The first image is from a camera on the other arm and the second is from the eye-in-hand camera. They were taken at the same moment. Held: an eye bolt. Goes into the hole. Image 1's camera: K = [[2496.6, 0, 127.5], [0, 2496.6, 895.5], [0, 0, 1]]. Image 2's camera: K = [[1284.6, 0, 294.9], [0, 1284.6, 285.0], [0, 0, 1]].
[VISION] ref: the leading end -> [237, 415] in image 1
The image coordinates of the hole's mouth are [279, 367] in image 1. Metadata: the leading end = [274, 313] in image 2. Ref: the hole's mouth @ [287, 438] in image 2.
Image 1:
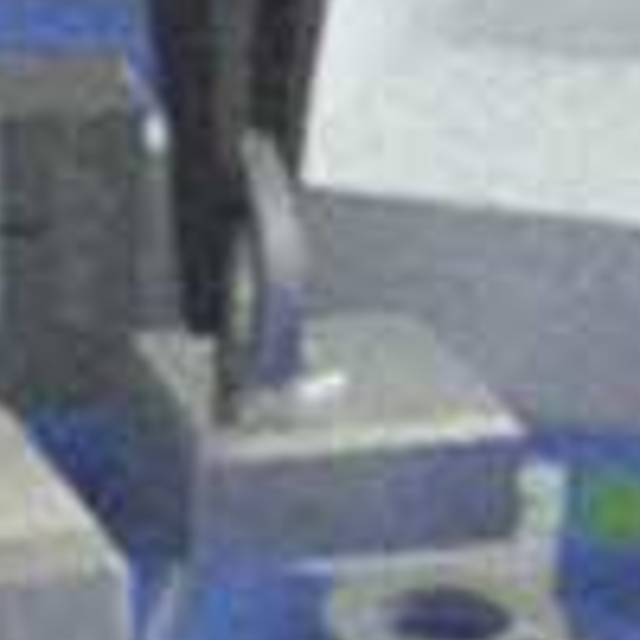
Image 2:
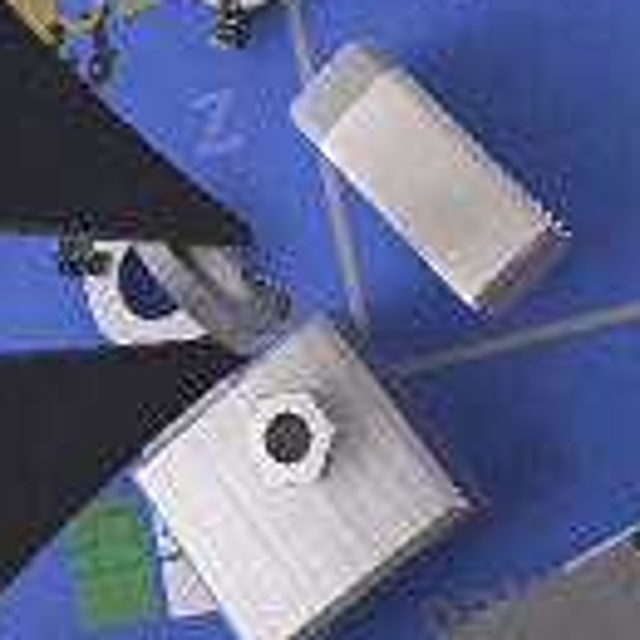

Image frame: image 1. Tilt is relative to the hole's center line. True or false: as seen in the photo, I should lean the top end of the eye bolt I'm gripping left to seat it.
True
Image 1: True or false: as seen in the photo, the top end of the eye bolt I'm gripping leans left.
False
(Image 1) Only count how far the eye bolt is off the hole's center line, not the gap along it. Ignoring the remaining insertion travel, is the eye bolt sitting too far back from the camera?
No.
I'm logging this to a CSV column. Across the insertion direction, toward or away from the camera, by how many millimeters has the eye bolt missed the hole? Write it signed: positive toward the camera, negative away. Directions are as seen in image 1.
16.2
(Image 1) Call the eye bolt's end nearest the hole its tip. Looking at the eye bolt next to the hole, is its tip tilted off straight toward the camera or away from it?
Its tip is tilted off away from the camera.
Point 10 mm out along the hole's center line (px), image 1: [284, 277]
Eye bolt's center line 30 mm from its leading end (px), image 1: [258, 156]
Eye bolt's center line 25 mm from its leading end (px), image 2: [169, 249]
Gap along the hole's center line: 1.0 mm
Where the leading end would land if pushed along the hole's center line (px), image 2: [277, 313]
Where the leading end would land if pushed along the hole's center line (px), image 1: [237, 425]
